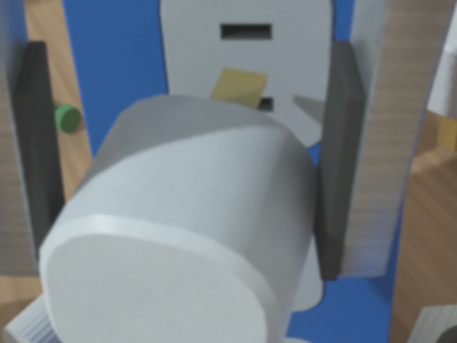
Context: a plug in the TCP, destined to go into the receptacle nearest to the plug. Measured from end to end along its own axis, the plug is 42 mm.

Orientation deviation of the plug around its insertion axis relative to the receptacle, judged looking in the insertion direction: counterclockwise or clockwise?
clockwise
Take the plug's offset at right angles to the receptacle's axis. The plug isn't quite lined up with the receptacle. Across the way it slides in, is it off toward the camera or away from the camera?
away
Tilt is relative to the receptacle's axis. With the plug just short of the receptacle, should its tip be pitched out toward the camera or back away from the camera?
Back away from the camera
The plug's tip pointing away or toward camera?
toward
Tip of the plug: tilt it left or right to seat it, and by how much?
Left by 9°
